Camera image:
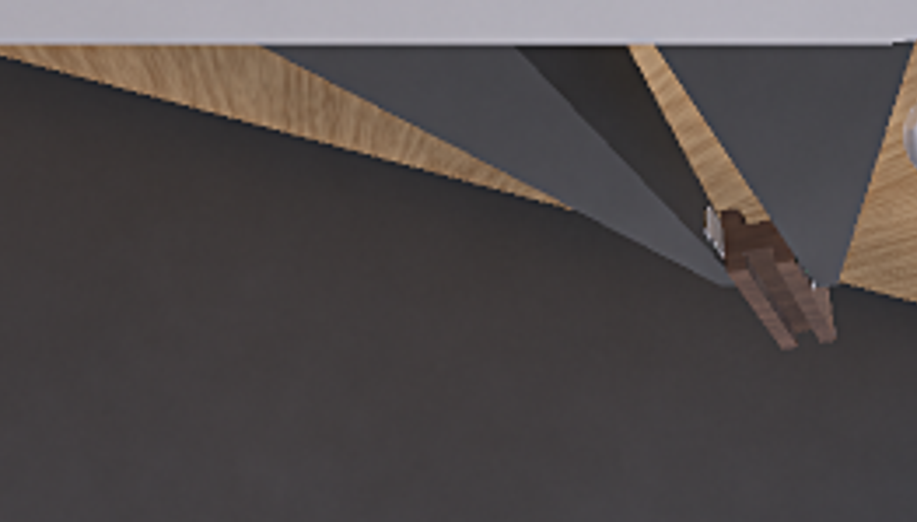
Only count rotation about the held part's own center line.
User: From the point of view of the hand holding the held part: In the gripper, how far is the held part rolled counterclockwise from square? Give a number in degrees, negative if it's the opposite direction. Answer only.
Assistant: 11

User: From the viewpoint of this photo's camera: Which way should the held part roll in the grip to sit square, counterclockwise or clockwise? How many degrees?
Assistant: 11 degrees clockwise
